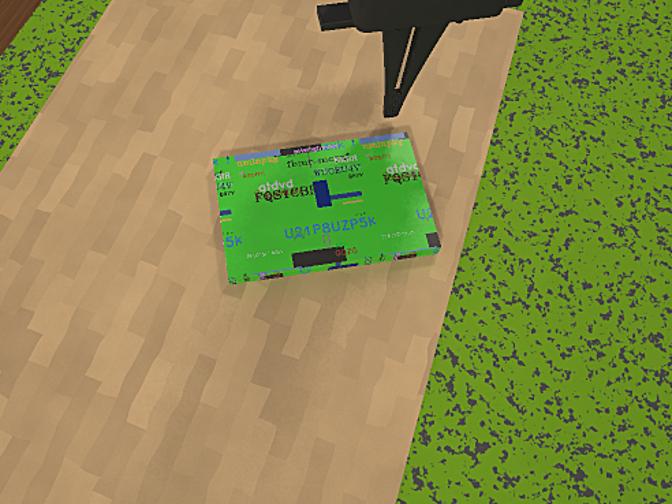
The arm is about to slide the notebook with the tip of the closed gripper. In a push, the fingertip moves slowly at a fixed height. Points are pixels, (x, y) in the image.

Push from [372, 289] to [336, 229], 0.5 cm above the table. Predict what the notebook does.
It slides along with almost no turn.
